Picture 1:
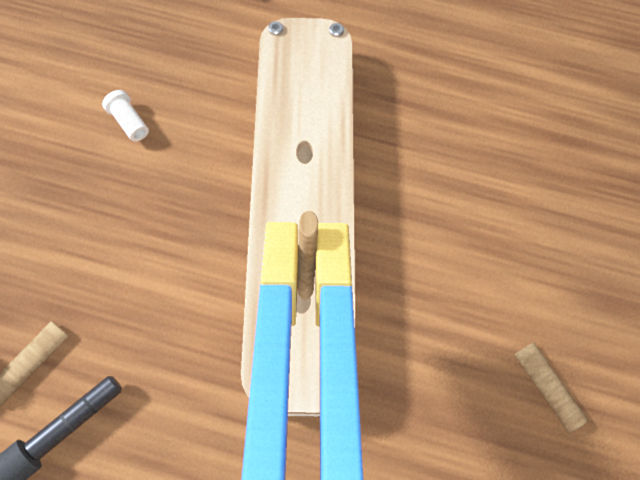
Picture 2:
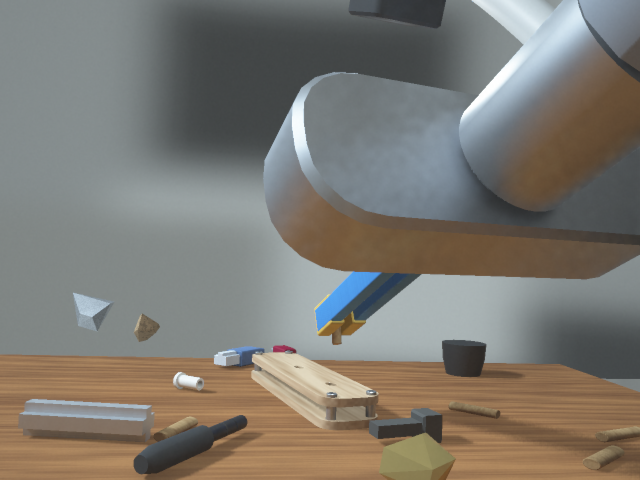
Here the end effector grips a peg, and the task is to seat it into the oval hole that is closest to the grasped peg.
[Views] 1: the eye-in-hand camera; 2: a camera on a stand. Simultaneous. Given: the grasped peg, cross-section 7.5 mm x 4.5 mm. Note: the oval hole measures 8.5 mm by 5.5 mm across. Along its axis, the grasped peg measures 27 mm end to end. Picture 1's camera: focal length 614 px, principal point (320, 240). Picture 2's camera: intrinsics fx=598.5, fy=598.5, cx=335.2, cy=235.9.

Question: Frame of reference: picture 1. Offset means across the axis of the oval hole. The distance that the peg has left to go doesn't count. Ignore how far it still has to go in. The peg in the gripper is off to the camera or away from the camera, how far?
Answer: To the camera, 3.1 mm.

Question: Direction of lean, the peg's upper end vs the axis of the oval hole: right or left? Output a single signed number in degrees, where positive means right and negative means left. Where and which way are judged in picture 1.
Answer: 1

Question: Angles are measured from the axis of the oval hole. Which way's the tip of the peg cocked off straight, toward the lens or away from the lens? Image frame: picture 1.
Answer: Toward

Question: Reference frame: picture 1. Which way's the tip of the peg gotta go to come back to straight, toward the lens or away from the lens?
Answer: Away
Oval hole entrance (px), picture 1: (302, 299)
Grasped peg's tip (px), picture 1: (305, 288)
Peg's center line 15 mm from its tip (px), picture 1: (307, 254)
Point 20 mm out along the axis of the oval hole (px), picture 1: (301, 278)
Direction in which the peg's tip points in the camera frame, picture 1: [-0.05, 0.60, 0.80]
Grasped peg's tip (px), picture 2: (337, 344)
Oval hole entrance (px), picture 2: (331, 383)
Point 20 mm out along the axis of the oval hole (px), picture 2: (332, 346)
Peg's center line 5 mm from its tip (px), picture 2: (336, 334)
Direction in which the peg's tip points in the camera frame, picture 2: [0.05, 0.96, -0.29]
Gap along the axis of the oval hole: 21.6 mm
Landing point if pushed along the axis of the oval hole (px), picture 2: (335, 385)
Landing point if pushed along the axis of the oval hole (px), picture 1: (305, 309)

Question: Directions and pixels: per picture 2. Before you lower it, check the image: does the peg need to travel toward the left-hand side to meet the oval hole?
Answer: Yes

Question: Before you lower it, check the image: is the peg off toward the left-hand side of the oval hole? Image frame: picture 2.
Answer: No
